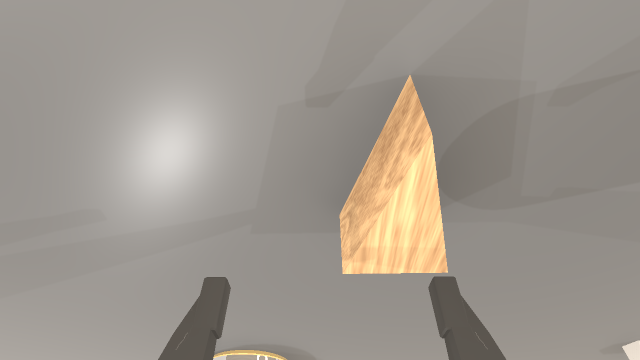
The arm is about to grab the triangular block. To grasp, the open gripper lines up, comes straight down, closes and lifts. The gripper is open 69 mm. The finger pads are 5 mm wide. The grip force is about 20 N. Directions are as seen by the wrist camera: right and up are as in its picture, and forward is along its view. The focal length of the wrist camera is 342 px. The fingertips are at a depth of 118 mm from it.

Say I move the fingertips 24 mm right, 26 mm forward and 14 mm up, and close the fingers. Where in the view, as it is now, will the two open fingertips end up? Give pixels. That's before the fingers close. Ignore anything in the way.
(303, 230) and (467, 229)

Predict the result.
It's held firmly, and lifts cleanly.
